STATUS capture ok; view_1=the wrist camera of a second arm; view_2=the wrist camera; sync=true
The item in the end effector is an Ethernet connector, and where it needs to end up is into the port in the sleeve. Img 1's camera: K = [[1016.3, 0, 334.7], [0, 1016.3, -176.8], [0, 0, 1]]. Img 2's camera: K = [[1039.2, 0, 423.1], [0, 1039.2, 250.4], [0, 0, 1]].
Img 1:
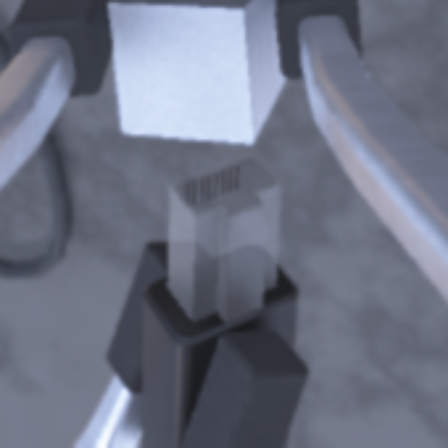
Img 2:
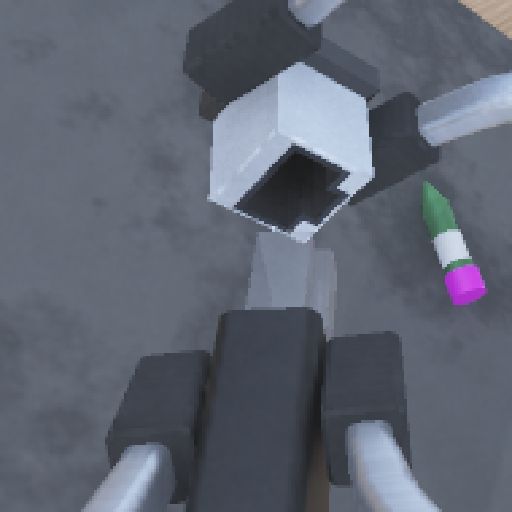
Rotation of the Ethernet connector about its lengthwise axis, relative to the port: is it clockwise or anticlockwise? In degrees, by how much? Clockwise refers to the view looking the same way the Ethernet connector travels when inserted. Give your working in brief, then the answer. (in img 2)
Across its tip, its midline runs from (256, 265) to (326, 262)
Matched to the port, that would run from (261, 247) to (319, 279)
So it's rolled about 43° anticlockwise
=> anticlockwise, 43°

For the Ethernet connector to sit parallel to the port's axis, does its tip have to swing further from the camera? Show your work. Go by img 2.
Tip at (291, 263)
30 mm back along its center line: (266, 467)
If it were straight, that would be at (294, 477)
The difference has a component of 9.8 px nearer to the camera
At about 4.83 px/mm, that's 9.8 / 4.83 = 2.0 mm
Its back end leans asin(2.0 / 30) = 4° that way, so its tip points further from the camera
=> no

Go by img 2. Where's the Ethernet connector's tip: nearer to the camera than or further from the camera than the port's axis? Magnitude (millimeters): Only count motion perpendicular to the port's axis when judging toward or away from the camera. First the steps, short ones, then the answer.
Img 2: tip at (291, 263), port at (291, 190)
Img 1: tip at (226, 185), port at (210, 102)
Let g be the gap along the axis, d the offset away from img 2's camera, and s the offset to the right in img 2
s ≈ -0.2 mm
In img 2 it looks 9.1 mm out along the axis: 0.71 g + 0.71 d = 9.1
In img 1 it looks 9.7 mm out along the axis: 0.87 g - 0.27 d + 0.42 s = 9.7
Solving: g = 11.6 mm, d = 1.2 mm
=> further, 1.2 mm

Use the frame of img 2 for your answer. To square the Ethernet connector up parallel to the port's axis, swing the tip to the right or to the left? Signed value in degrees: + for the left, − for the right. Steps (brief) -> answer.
Tip at (291, 263)
30 mm back along its center line: (266, 467)
If it were straight, that would be at (294, 477)
The difference has a component of 27.5 px to the left
At about 9.62 px/mm, that's 27.5 / 9.62 = 2.9 mm
Its back end leans asin(2.9 / 30) = 6° that way, so its tip points to the right
=> 6
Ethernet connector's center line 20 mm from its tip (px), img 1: (220, 321)
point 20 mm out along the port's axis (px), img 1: (224, 249)
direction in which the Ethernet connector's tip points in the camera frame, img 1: [0.06, -0.96, -0.28]
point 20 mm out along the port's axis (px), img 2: (293, 309)
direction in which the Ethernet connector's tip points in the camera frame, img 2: [-0.01, -0.70, 0.72]
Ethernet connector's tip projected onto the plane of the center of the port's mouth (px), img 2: (290, 197)
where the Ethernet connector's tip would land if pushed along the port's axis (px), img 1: (218, 98)

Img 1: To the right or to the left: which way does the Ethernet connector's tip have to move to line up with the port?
left

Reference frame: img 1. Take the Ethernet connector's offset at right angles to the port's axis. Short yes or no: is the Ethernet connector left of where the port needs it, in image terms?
No

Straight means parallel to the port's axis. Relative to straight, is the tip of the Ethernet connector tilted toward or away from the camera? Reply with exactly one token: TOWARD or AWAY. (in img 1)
TOWARD

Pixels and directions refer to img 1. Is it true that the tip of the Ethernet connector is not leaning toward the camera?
No
